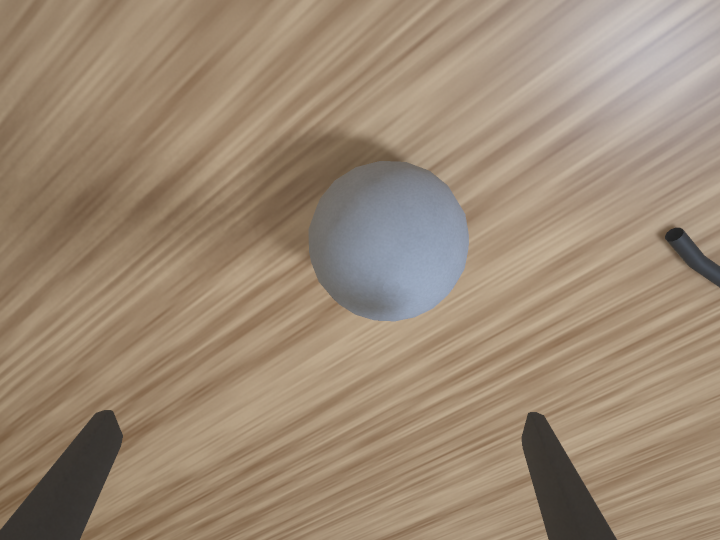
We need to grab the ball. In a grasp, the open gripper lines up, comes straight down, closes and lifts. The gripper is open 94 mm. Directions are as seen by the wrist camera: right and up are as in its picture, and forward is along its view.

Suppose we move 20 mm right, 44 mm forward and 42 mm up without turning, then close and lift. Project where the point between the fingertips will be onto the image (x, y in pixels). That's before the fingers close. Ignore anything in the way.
(392, 252)

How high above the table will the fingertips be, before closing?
32 mm

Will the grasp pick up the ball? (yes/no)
yes
